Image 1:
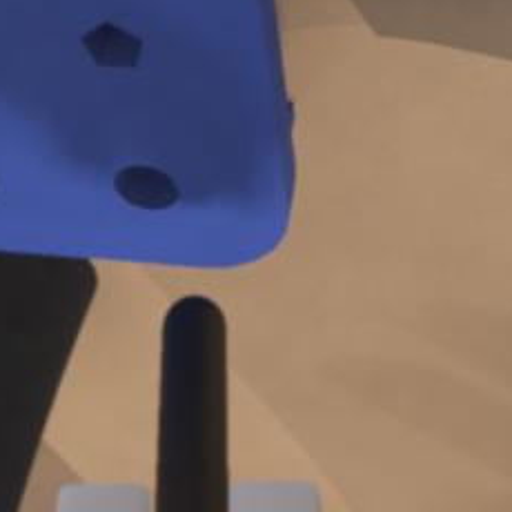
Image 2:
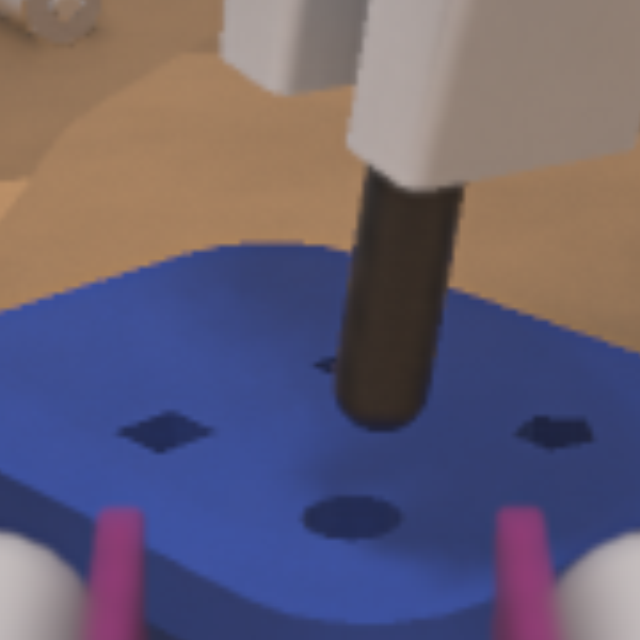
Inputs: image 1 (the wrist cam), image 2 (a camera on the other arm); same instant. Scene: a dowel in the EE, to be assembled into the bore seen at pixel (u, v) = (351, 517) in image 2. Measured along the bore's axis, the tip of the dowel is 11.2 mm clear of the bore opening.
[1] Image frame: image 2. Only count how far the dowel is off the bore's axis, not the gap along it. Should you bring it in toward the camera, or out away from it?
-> Out away from it

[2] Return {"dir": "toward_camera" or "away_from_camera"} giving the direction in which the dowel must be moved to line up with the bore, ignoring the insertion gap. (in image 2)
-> {"dir": "away_from_camera"}

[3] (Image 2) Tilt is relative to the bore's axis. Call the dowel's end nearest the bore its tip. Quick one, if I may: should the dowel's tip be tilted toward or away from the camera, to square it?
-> Toward

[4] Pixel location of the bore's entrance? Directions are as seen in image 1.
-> (146, 188)

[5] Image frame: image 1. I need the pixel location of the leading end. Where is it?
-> (194, 302)

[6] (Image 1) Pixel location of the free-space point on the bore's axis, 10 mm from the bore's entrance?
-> (124, 261)

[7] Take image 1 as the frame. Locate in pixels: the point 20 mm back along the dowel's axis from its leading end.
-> (192, 481)

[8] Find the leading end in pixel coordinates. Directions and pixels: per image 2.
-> (374, 424)

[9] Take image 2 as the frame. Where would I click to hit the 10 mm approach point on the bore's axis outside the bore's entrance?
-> (349, 393)

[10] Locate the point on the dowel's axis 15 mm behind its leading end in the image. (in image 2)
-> (405, 236)

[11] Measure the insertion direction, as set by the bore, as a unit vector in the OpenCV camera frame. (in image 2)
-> [0.03, 0.97, 0.24]

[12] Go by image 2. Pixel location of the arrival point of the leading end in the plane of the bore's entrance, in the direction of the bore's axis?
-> (377, 569)

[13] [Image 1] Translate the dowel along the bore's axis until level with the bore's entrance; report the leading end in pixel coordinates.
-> (215, 218)
